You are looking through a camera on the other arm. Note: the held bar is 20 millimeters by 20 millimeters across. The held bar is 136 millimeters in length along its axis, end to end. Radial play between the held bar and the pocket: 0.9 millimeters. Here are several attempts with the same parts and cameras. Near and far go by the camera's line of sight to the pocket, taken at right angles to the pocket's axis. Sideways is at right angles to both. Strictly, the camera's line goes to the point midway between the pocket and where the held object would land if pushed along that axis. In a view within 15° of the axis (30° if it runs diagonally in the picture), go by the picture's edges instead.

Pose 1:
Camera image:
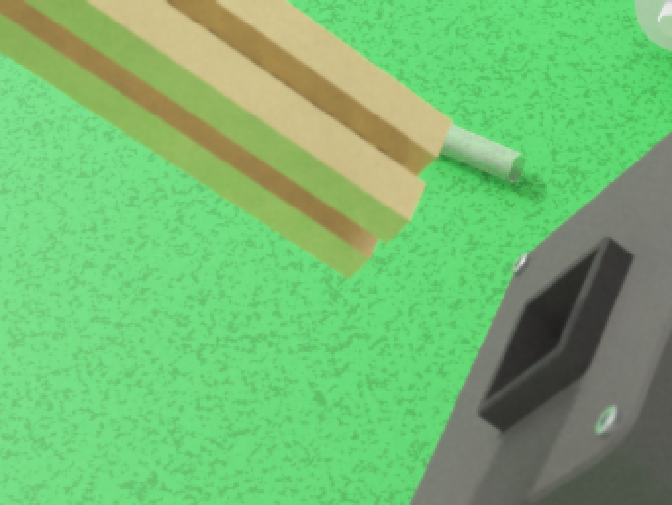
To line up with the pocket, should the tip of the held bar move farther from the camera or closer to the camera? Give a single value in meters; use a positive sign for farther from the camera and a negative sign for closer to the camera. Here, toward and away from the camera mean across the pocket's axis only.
0.006

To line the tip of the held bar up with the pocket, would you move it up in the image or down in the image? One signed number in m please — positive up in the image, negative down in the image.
-0.002

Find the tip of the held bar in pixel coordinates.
(399, 201)

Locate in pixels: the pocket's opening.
(540, 325)

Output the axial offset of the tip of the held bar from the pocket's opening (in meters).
0.030 m

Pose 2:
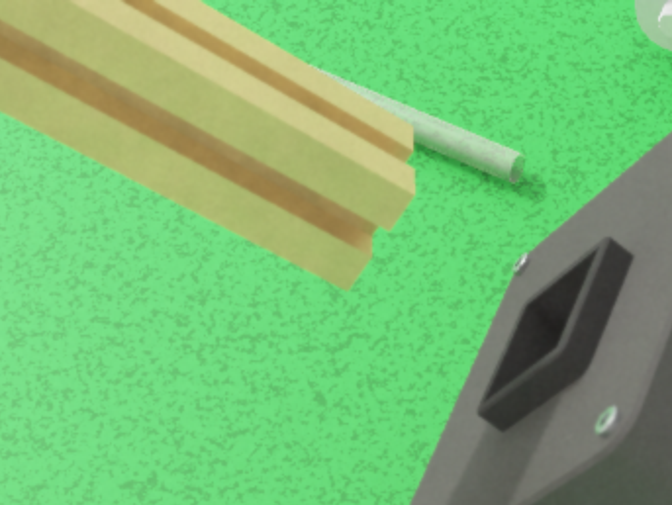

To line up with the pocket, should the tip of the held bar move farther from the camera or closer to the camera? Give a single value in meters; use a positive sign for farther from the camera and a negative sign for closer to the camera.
-0.004

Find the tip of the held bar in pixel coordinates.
(380, 208)

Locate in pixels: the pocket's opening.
(540, 325)

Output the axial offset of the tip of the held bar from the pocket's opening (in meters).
0.030 m

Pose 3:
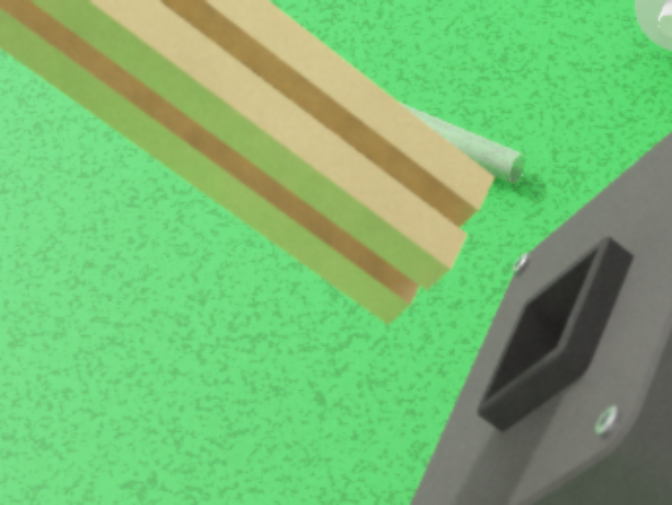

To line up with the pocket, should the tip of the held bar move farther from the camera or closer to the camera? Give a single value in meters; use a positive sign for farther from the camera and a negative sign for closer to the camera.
0.000

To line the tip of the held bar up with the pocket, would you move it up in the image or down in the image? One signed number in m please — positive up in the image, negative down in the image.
0.000

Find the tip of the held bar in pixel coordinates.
(440, 251)

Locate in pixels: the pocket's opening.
(540, 325)

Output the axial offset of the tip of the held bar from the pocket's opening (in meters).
0.020 m

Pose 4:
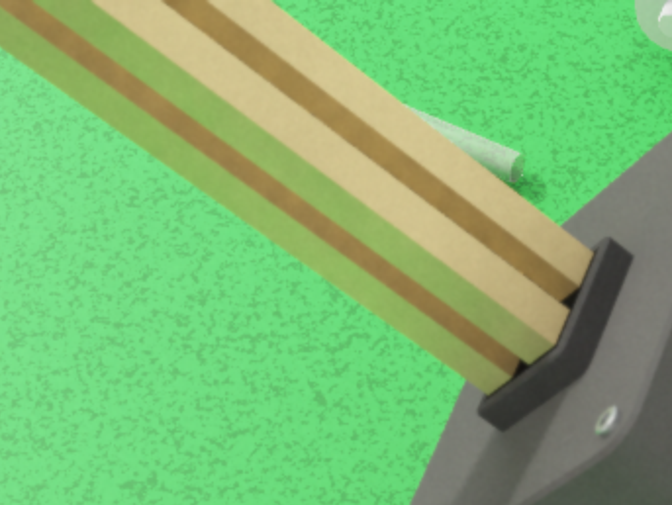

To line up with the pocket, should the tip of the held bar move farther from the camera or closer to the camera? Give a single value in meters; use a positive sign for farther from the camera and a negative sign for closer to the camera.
0.000

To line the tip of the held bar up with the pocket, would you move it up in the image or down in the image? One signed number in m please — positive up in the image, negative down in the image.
0.000

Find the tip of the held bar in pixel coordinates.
(540, 324)

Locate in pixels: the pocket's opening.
(540, 325)

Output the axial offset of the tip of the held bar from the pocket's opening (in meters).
0.000 m

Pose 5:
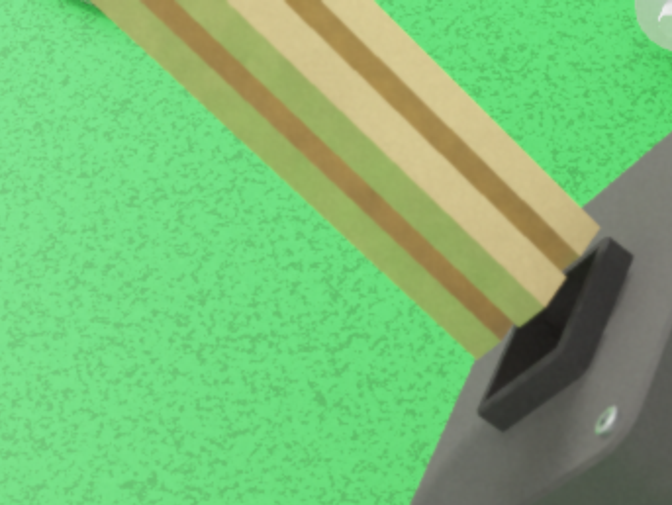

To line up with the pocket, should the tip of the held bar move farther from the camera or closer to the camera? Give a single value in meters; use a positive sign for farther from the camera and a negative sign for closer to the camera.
0.004

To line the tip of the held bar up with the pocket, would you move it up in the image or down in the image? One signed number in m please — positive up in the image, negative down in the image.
-0.004

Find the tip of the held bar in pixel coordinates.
(538, 294)

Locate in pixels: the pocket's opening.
(540, 325)

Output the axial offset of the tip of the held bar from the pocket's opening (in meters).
0.004 m

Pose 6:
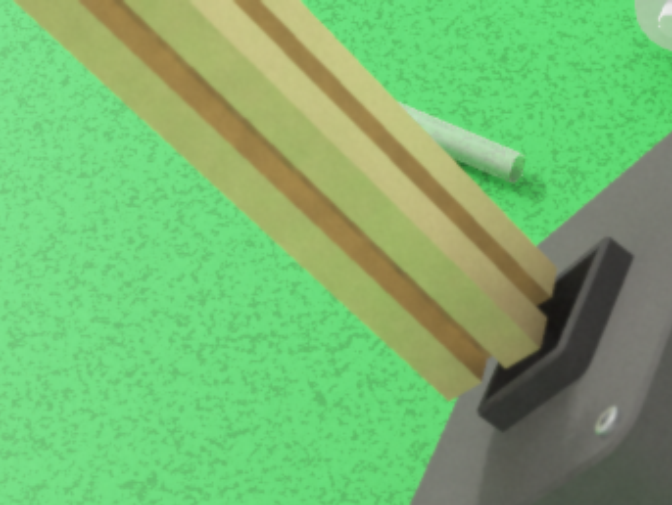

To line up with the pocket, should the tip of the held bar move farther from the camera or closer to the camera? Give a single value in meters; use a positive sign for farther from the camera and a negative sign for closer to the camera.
-0.005

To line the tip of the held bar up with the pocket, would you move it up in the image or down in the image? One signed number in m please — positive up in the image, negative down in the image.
0.005

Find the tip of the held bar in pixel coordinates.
(503, 334)

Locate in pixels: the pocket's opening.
(540, 325)

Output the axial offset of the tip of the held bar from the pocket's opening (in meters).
0.003 m

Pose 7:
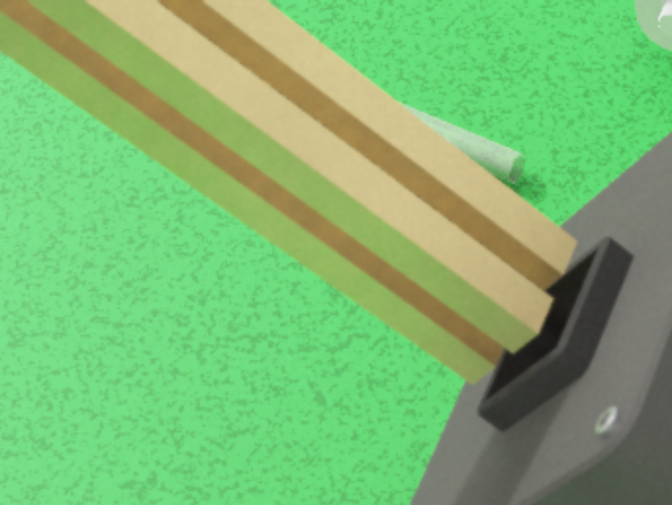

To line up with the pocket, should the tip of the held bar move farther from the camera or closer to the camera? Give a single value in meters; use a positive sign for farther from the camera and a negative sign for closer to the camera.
0.000

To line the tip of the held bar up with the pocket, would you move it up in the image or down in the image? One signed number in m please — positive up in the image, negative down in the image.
0.000

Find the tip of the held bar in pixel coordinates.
(524, 313)

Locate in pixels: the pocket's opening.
(540, 325)

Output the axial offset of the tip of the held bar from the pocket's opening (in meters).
0.003 m

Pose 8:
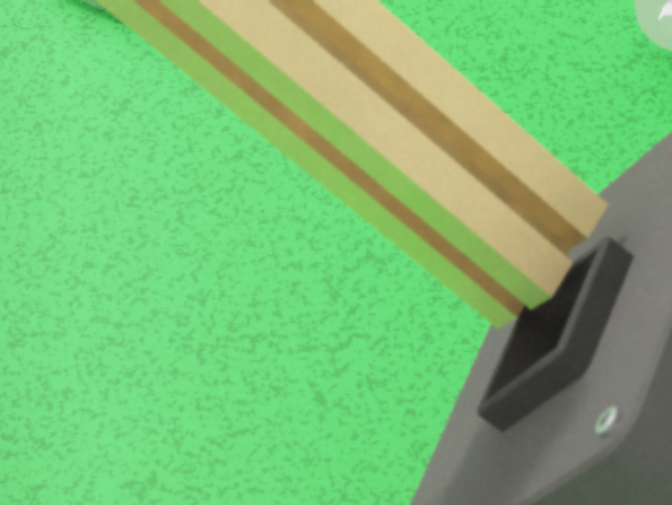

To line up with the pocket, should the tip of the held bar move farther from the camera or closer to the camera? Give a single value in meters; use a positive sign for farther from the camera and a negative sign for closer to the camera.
-0.013

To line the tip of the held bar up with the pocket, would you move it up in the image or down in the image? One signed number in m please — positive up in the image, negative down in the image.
-0.009

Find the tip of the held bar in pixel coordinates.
(551, 267)

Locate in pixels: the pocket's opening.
(540, 325)

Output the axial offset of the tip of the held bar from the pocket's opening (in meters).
0.001 m
